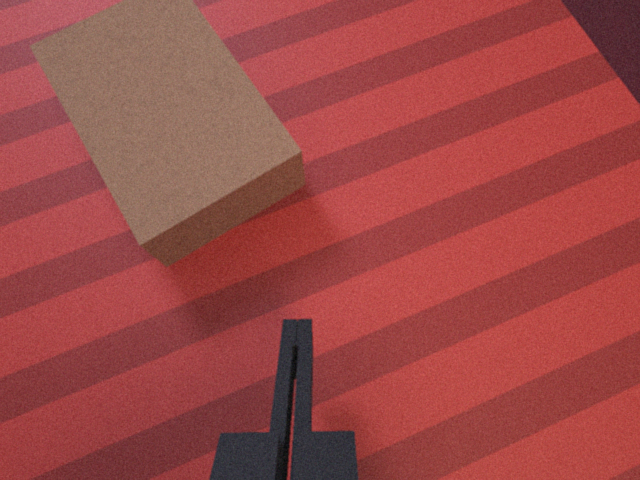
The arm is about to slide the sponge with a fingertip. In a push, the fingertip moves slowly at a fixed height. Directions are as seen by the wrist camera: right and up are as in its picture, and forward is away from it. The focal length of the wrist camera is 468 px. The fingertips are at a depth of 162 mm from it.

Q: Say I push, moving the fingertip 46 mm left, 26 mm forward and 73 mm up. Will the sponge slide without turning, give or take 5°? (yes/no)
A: yes

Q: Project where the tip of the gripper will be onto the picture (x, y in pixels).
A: (185, 139)

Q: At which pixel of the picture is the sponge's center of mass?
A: (170, 116)

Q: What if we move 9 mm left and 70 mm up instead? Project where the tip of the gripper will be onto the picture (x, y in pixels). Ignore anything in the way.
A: (272, 132)

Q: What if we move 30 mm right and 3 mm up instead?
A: (386, 327)
